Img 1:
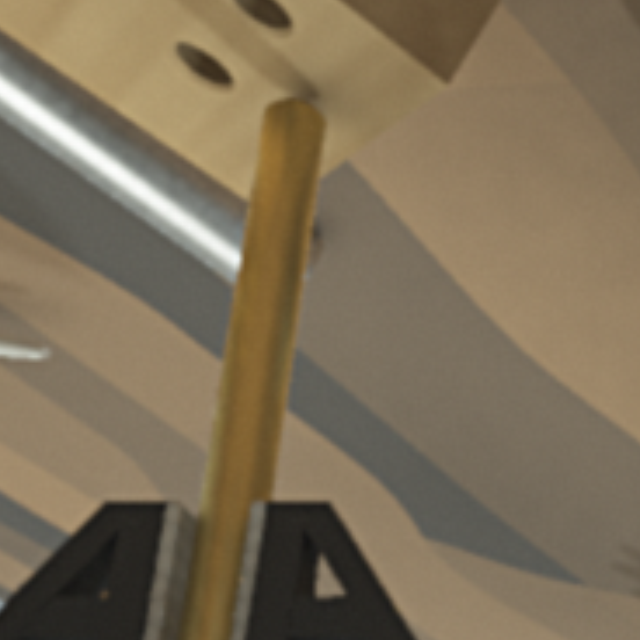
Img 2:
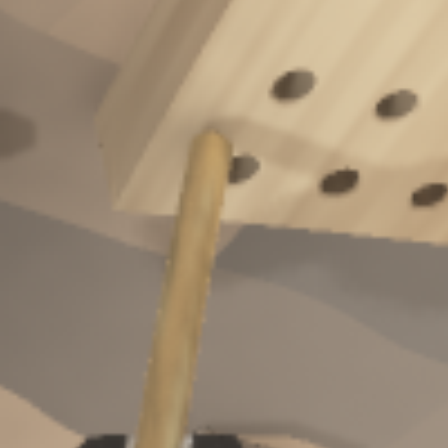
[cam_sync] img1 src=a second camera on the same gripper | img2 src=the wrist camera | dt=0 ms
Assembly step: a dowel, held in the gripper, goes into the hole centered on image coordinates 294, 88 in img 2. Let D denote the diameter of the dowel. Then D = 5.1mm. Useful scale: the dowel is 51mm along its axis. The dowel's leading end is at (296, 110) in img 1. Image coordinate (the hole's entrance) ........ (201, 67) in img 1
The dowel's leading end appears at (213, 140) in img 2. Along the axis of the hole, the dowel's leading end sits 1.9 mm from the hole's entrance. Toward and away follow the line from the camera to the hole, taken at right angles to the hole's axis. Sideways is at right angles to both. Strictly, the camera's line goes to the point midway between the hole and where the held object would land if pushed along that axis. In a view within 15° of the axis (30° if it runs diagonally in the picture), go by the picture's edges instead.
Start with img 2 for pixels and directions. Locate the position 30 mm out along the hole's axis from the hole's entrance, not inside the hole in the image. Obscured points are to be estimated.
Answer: (365, 294)
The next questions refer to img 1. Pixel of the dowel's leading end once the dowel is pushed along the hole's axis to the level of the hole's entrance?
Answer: (307, 93)
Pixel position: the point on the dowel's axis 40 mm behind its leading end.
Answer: (228, 551)
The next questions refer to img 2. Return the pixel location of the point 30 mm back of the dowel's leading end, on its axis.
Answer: (171, 370)
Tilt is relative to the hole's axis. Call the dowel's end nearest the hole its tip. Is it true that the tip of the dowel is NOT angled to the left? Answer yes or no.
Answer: yes
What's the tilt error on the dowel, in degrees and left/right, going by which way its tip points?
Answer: 22° right
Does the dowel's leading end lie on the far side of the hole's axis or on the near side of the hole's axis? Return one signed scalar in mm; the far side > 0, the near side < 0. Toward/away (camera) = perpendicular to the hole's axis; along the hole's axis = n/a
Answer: 2.0
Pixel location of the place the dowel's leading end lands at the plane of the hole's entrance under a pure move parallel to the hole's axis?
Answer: (210, 128)
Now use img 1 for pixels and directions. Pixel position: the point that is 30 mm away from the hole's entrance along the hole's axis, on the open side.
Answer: (5, 348)
